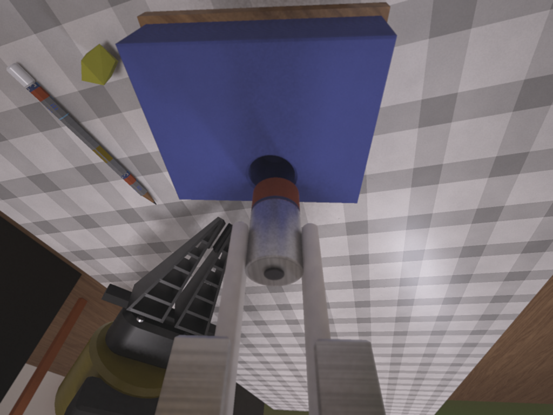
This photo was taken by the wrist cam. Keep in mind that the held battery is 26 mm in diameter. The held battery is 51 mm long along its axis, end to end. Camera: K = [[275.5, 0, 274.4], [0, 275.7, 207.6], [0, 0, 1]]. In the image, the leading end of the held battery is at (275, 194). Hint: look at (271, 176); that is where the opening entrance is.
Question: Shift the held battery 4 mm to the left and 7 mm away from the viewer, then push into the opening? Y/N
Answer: No. That move goes the wrong way. Tilt the held battery's back end 3° to the left, pivoting on its tip. Shift the held battery 4 mm to the left and 7 mm toward the viewer. Then slide it straight in.
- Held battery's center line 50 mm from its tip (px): (274, 272)
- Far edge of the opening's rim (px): (269, 193)
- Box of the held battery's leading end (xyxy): [253, 177, 298, 210]
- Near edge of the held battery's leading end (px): (278, 177)
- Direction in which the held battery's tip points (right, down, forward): [0.02, -0.72, 0.69]
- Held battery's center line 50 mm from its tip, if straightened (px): (267, 272)
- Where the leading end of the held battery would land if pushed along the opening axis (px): (276, 186)
